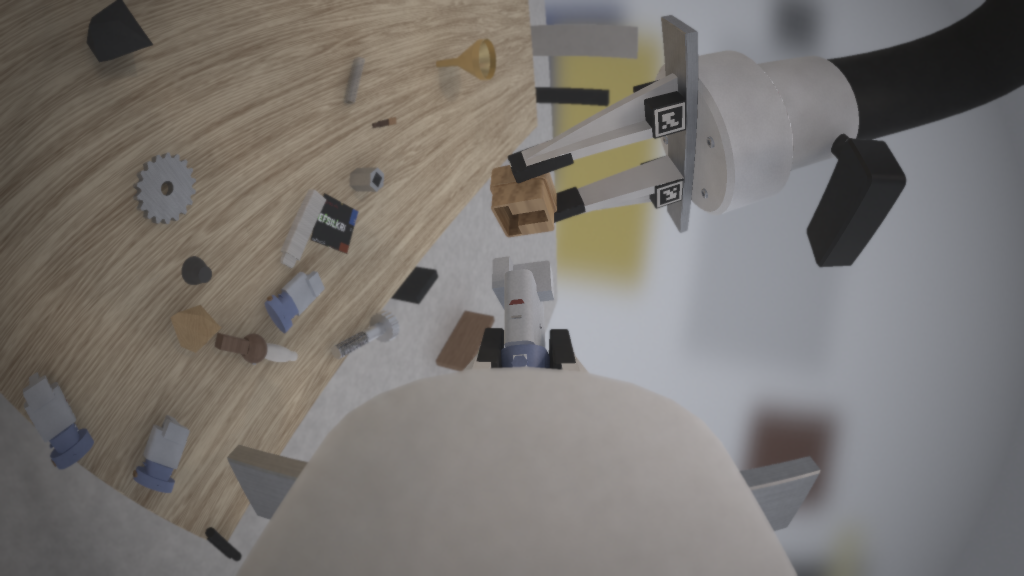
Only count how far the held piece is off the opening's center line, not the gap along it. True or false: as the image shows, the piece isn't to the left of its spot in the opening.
True
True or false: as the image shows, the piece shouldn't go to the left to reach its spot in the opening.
False
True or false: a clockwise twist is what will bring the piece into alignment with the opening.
False
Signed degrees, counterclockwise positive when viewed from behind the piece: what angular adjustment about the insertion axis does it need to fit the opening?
+4
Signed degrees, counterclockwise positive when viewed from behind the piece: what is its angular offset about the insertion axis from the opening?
-4
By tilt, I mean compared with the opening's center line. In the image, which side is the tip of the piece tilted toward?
Left
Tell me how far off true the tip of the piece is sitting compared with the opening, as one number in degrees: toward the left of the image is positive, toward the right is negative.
3°
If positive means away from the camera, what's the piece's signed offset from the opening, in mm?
-5.0 mm
